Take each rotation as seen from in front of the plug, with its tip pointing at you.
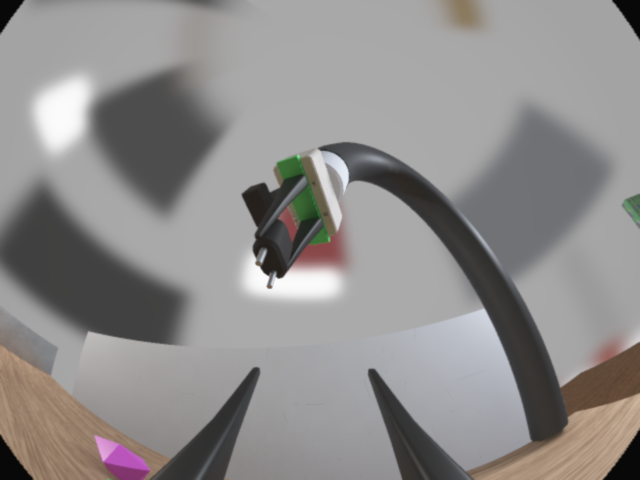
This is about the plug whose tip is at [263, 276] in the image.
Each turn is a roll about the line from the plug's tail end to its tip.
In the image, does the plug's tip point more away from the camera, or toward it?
Toward

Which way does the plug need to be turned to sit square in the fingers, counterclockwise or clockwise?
Counterclockwise
